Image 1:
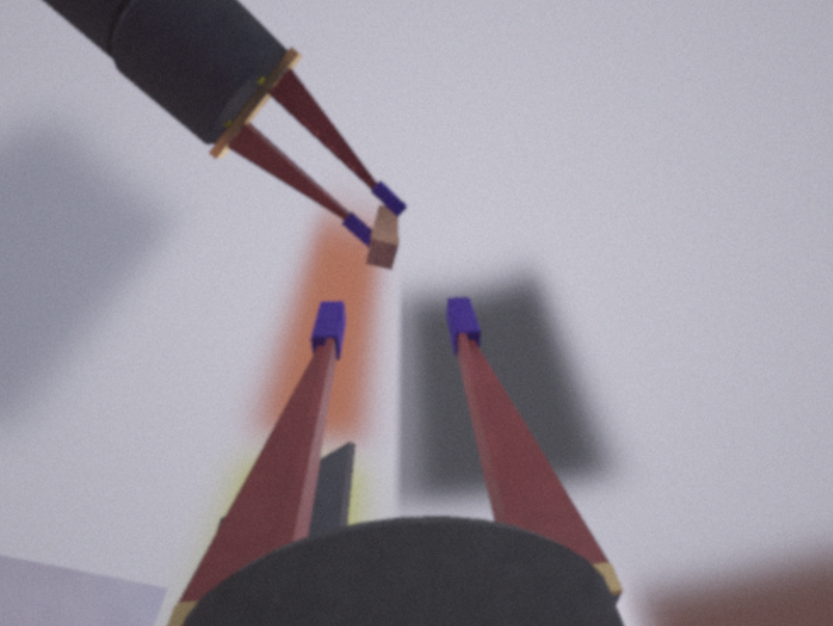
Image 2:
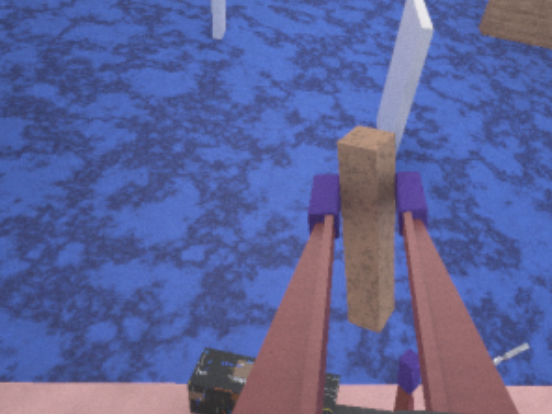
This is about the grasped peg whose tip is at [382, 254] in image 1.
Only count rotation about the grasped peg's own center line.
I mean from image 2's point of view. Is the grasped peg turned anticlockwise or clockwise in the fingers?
Clockwise
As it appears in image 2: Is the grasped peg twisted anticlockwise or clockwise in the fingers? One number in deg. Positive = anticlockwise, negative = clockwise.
-28
